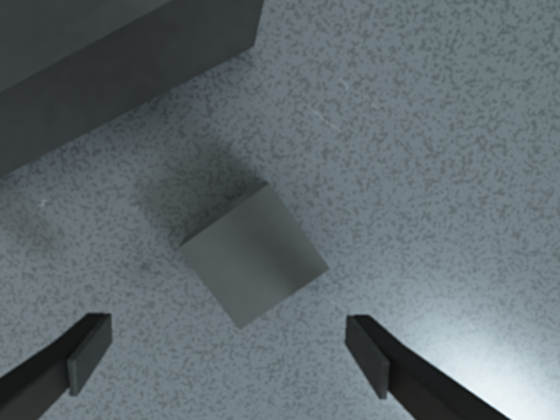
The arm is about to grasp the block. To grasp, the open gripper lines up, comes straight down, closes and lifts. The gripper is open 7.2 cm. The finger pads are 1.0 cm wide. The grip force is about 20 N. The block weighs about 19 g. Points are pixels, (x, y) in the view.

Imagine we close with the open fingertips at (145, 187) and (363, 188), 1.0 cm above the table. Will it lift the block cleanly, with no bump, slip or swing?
No.
